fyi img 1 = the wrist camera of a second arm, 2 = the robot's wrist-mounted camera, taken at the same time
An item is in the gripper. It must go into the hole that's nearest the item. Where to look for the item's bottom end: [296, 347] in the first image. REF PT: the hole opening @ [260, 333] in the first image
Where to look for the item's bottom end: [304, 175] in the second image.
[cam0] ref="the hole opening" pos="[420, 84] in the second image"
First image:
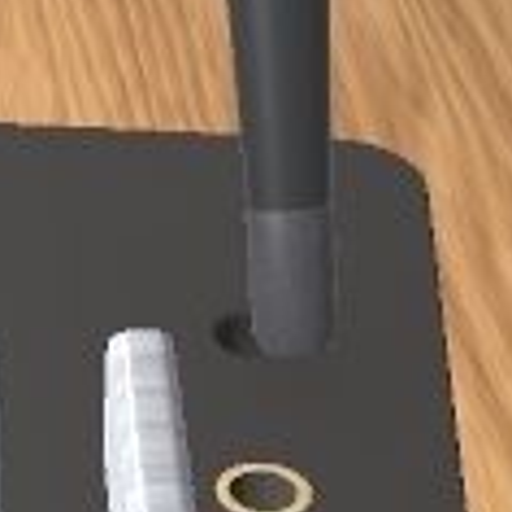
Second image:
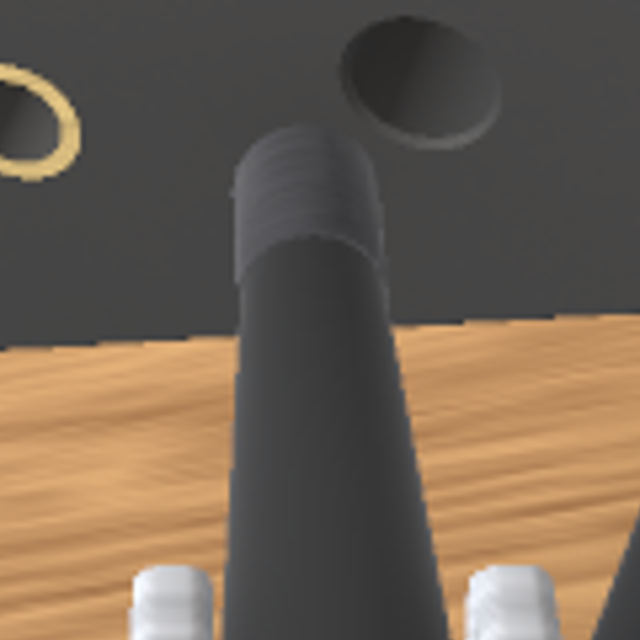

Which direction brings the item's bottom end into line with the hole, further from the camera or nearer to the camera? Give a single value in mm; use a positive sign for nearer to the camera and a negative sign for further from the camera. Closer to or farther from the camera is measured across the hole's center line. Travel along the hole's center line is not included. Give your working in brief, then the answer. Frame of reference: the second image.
The second image: leading end at [304, 175], hole at [420, 84]
The first image: leading end at [296, 347], hole at [260, 333]
Let g be the gap along the axis, d the offset away from the second image's camera, and s the offset to the right in the second image
s ≈ -4.4 mm
In the second image it looks 7.4 mm out along the axis: 0.66 g + 0.75 d + 0.01 s = 7.4
In the first image it looks -1.1 mm out along the axis: 0.84 g - 0.28 d + 0.47 s = -1.1
Solving: g = 3.4 mm, d = 6.9 mm
=> 6.9
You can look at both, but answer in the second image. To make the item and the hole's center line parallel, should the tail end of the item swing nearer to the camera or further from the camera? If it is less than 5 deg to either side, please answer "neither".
further
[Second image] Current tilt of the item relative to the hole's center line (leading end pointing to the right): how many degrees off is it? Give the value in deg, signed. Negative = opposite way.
-12
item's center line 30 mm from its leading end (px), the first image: [280, 45]
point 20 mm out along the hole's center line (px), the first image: [275, 162]
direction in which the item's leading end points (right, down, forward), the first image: [0.09, 0.97, 0.24]
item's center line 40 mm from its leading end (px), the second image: [329, 557]
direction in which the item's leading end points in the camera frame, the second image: [0.00, -0.59, 0.81]
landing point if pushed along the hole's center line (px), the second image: [319, 138]
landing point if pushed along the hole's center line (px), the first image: [294, 376]
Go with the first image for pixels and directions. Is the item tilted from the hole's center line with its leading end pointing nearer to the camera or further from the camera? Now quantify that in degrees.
nearer, 20 deg
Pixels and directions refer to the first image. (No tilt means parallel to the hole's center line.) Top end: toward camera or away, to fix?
toward
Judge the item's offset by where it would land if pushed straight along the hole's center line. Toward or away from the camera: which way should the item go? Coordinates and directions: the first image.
Away from the camera
